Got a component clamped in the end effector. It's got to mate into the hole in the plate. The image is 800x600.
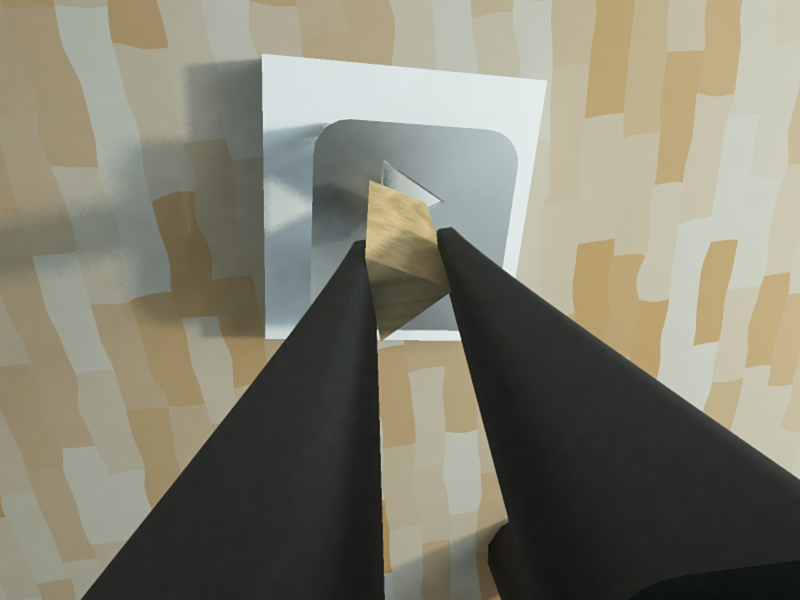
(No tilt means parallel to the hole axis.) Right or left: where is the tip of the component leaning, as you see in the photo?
right
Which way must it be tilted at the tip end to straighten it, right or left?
left
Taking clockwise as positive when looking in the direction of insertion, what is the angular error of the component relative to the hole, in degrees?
-13°
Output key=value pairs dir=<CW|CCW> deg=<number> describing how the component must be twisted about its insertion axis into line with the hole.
dir=CW deg=13
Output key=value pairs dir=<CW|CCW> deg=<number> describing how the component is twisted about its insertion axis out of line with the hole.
dir=CCW deg=13
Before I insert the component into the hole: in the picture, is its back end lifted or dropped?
Dropped
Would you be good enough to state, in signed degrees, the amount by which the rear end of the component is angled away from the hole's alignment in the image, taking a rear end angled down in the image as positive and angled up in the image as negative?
+4°
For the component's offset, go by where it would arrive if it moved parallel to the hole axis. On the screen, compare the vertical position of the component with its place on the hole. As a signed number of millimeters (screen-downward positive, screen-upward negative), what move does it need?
-1 mm
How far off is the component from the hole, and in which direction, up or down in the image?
1 mm down
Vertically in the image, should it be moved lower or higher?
Higher
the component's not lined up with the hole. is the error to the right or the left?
to the left
